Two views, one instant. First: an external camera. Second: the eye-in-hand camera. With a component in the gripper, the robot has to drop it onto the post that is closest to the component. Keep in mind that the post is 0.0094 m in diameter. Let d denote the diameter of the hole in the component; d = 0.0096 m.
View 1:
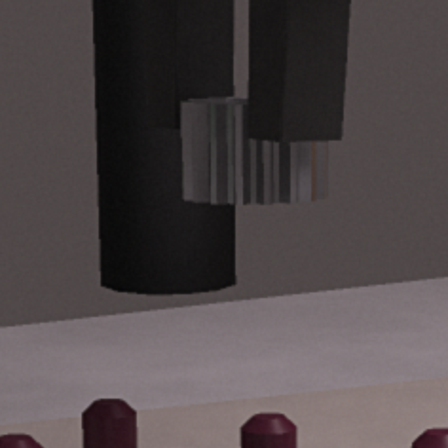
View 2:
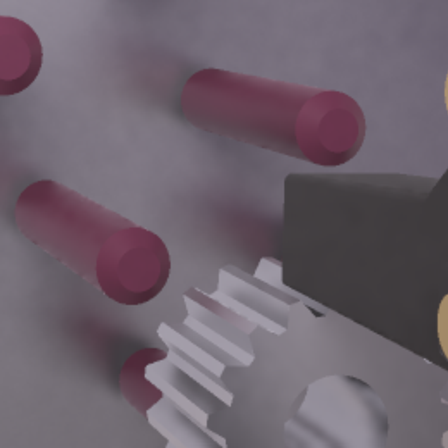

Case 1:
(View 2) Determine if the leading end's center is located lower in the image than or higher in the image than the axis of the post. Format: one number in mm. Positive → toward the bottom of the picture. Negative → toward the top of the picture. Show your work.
Leading end at [261, 380], post at [138, 269]
Gap along the axis ≈ 35.3 mm
Pushed straight on, it lands at [139, 297]
Its miss has a component of 28.0 px toward the bottom of the picture
Scale that way ≈ 8.41 px/mm
Offset = 28.0 / 8.41 = 3.3 mm
=> 3.3

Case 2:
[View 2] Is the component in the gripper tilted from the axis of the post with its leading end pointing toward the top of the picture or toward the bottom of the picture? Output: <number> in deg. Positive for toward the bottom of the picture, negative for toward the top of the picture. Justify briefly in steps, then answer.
Leading end at [261, 380]
10 mm back along its center line: [308, 412]
If it were straight, that would be at [308, 412]
The difference has a component of 0.0 px toward the bottom of the picture
At about 11.27 px/mm, that's 0.0 / 11.27 = 0.0 mm
Its back end leans asin(0.0 / 10) = 0° that way
=> 0
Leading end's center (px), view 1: [255, 197]
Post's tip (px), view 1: [268, 415]
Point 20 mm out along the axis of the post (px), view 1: [267, 294]
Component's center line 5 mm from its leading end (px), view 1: [255, 165]
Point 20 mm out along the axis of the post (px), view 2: [201, 308]
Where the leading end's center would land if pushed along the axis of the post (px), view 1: [257, 412]
